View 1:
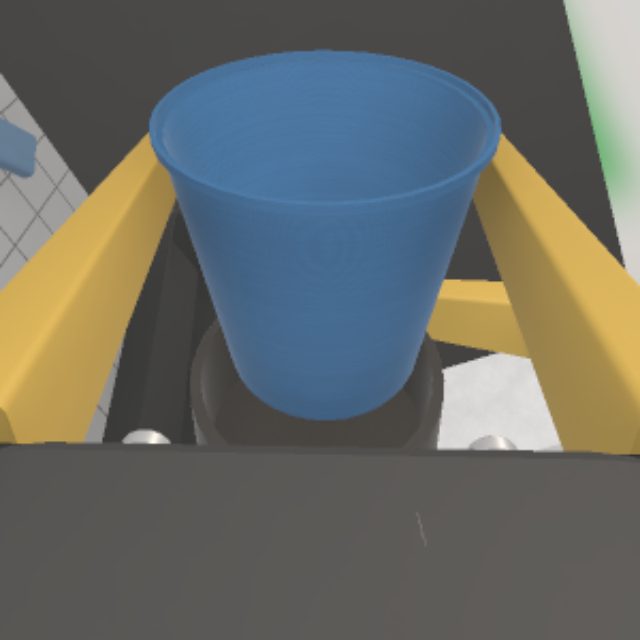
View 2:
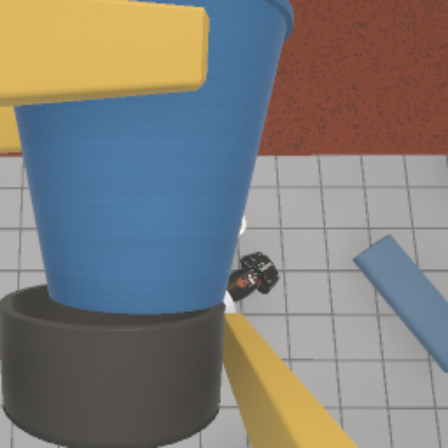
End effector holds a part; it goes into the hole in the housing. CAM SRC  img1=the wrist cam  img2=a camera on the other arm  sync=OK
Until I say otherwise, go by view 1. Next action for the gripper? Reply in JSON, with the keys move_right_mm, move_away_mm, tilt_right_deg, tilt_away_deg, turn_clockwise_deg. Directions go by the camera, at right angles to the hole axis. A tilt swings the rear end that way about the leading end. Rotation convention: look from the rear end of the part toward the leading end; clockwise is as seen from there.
{"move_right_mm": -2.0, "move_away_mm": -7.2, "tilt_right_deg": 0, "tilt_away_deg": 0, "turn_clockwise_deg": 0}
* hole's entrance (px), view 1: (316, 363)
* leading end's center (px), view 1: (323, 335)
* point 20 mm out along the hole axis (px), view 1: (316, 305)
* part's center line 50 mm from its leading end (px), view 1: (323, 179)
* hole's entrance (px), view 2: (111, 298)
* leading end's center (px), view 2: (136, 292)
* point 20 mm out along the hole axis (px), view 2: (112, 230)
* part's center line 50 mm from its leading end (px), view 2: (139, 111)
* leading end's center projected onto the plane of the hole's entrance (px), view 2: (135, 300)
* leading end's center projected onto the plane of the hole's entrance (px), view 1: (323, 341)
